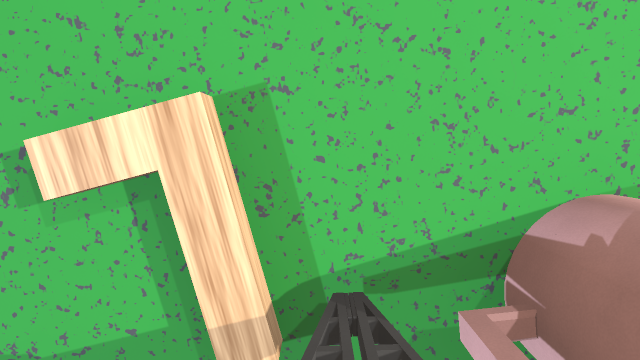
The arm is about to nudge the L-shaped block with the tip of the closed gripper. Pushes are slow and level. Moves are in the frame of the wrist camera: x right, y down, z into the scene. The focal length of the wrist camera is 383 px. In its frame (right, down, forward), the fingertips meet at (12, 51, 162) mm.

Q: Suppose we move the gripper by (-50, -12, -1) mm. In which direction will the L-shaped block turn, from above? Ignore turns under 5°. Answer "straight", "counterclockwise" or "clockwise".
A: clockwise
